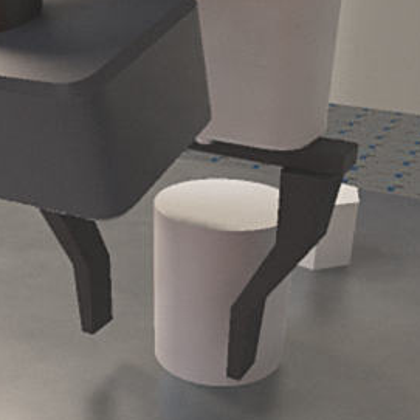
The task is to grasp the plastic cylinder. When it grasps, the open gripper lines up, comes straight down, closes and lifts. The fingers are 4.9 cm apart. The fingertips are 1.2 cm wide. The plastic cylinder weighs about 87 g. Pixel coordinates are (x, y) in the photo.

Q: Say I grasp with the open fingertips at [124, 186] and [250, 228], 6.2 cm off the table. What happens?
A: The fingers miss it, and close on air.
